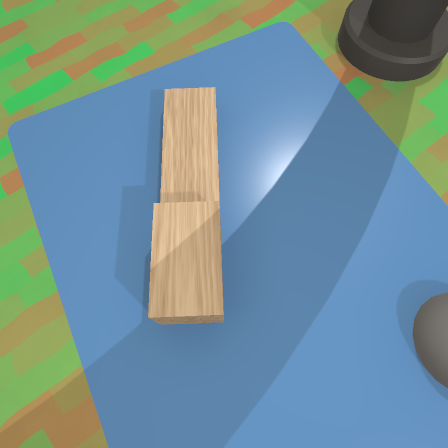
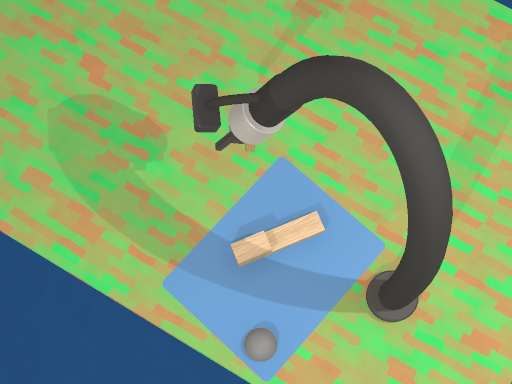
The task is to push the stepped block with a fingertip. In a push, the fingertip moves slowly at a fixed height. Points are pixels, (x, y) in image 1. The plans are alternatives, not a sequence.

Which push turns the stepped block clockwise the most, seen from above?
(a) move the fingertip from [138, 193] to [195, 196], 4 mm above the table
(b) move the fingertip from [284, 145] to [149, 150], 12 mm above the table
(a)

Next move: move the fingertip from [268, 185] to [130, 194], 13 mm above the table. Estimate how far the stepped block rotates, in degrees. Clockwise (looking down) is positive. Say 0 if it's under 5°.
-45

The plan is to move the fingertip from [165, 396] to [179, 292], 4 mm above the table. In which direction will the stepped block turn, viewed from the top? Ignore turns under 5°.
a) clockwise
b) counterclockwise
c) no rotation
c

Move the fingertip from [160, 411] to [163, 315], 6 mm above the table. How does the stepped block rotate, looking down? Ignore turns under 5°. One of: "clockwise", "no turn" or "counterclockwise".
no turn

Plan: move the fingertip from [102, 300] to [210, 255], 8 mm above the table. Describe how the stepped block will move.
It slides, and turns counterclockwise by about 25° (seen from above).

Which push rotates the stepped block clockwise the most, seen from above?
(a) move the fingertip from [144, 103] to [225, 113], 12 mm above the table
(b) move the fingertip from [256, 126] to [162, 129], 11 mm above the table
(a)
